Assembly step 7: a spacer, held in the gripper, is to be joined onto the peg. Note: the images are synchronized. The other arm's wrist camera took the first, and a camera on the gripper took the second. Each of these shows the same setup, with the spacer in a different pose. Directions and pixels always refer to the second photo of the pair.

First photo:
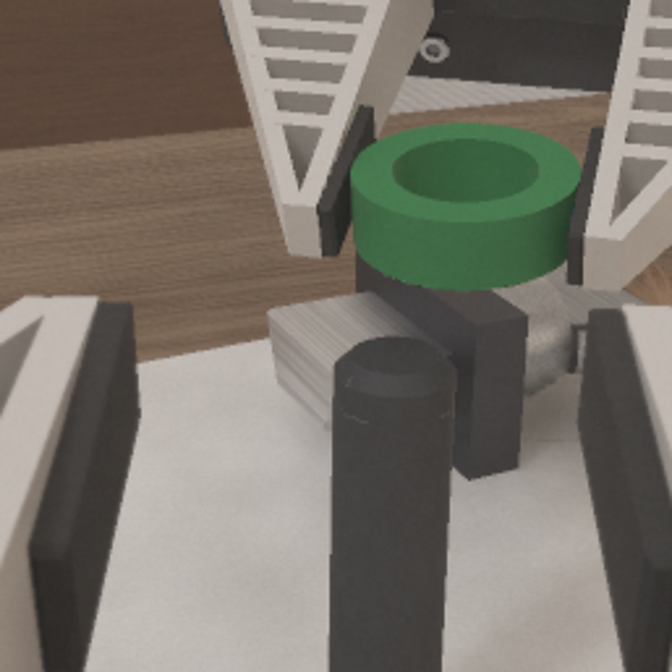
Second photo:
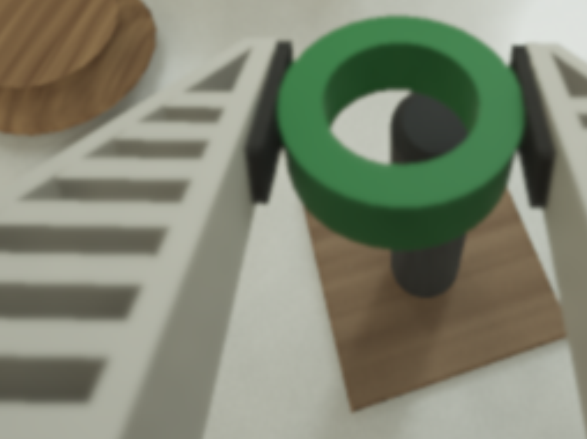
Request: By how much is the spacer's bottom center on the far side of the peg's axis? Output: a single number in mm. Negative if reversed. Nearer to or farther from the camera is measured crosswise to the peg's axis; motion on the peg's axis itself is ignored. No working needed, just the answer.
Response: -11.0

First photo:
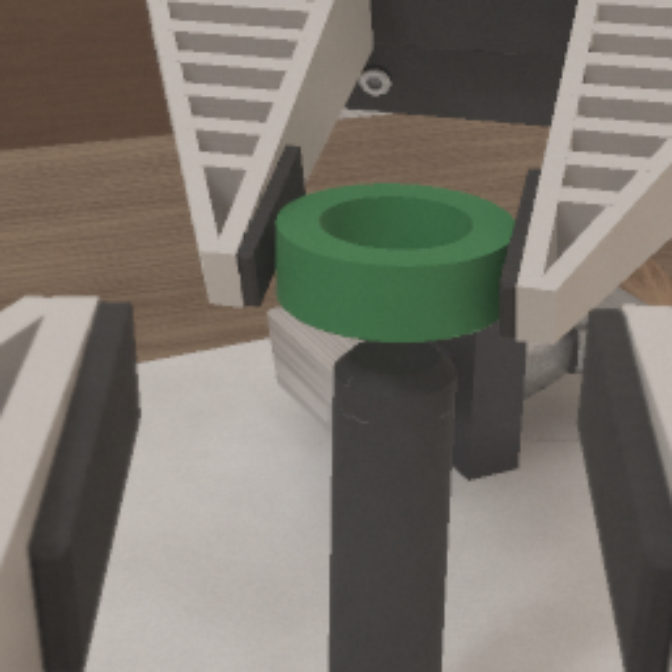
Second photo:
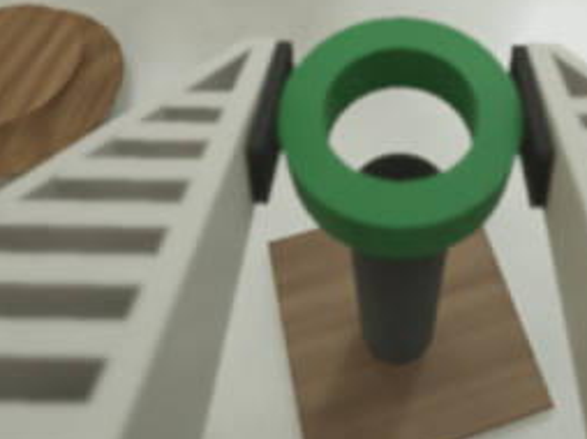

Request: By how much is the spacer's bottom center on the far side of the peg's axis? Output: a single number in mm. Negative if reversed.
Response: 2.2

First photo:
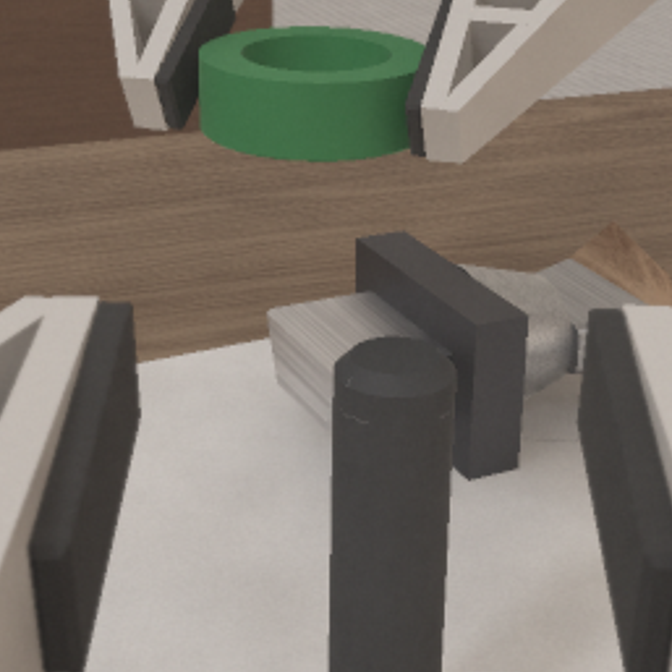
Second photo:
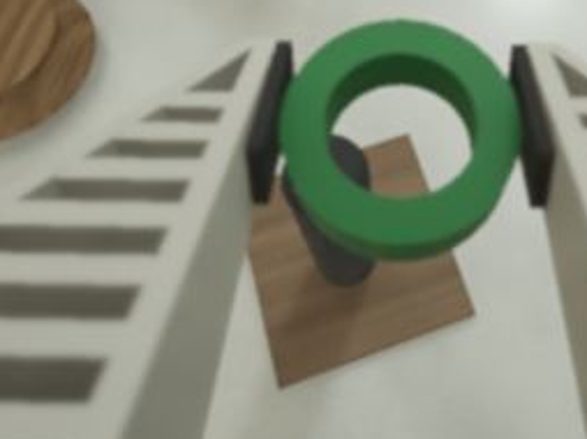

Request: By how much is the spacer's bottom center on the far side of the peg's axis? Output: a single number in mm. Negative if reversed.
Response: -7.6

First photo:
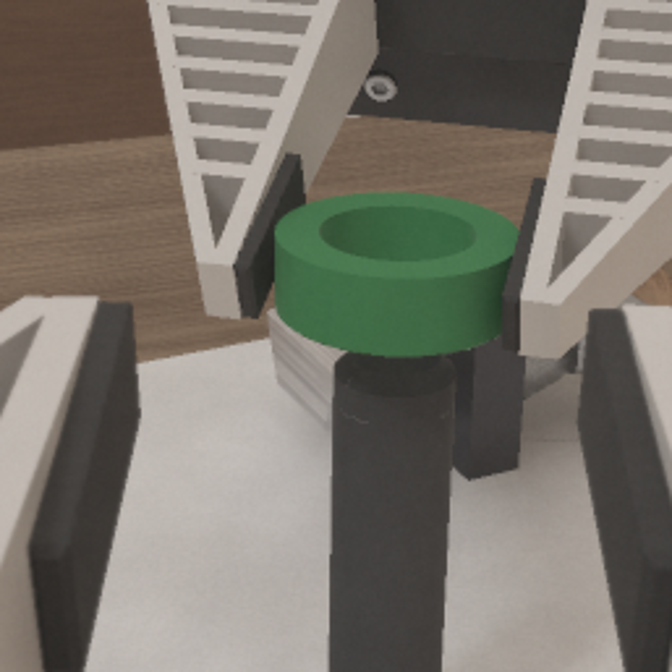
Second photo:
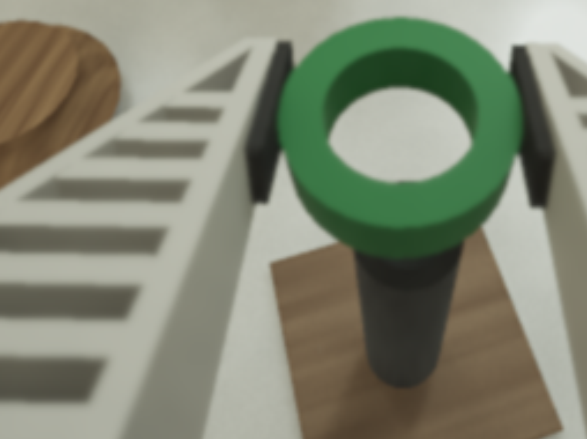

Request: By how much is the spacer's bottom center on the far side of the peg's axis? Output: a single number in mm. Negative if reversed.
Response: 6.2
